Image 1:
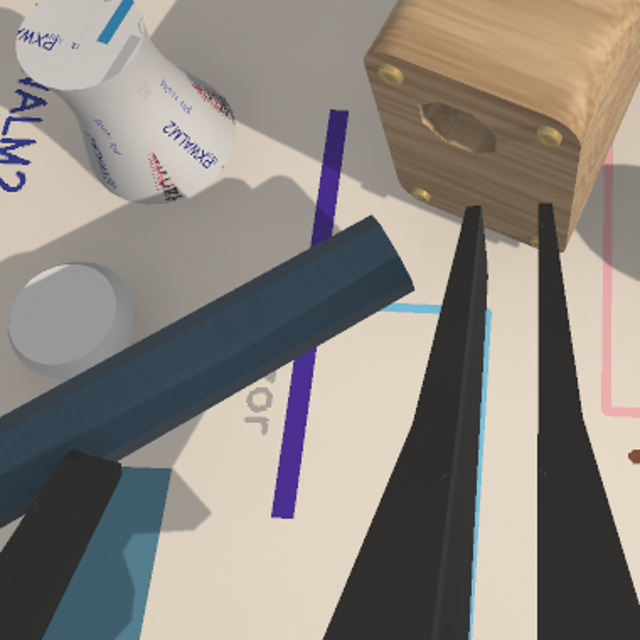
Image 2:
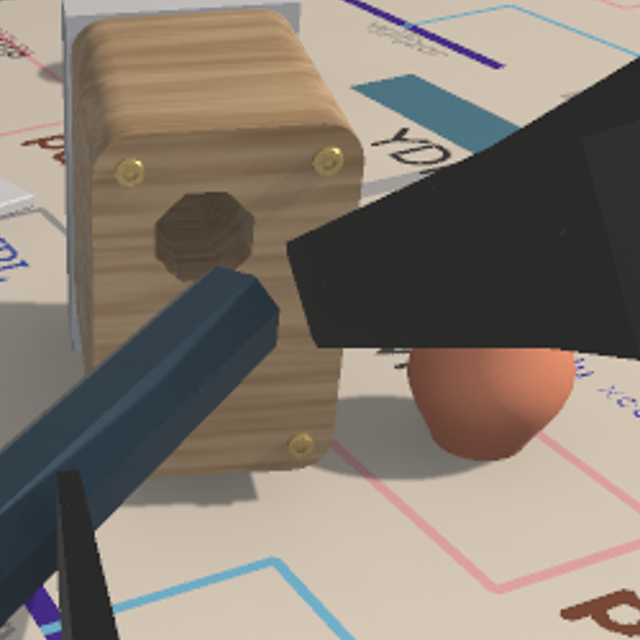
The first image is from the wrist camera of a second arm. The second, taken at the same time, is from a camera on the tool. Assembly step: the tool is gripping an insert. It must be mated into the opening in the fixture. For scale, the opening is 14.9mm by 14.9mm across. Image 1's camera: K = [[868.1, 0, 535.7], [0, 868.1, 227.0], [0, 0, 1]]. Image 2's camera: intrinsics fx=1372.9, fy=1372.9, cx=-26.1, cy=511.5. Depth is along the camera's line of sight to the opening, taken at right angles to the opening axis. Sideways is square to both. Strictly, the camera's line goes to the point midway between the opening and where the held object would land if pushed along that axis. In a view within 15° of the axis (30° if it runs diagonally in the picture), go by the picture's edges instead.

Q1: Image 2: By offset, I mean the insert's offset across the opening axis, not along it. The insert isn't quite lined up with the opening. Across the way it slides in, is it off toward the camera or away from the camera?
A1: toward

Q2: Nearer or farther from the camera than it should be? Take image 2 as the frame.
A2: nearer

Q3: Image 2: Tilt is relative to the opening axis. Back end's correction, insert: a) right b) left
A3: a

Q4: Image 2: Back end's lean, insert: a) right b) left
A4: b

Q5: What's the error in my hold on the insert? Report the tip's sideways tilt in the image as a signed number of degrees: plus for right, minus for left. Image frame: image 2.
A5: 32°
